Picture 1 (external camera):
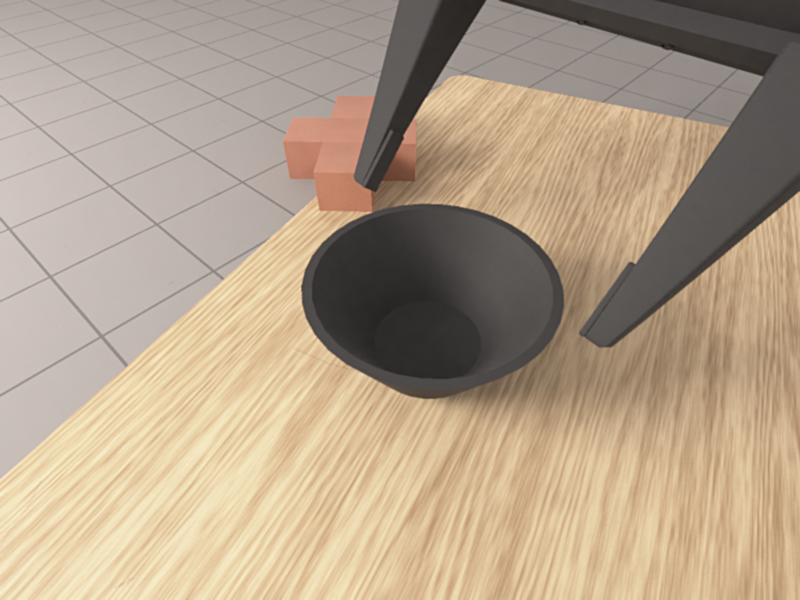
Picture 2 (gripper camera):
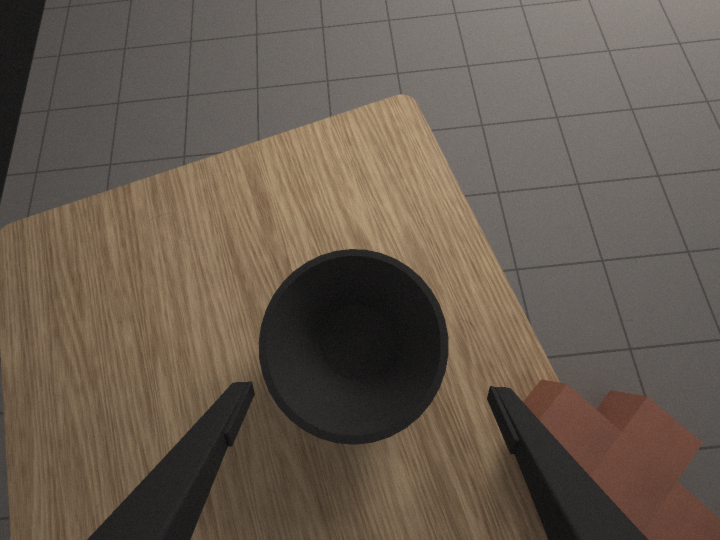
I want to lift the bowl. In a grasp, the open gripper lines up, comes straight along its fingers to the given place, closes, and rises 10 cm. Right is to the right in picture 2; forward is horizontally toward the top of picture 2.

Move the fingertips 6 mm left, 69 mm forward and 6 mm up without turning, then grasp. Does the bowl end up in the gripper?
No
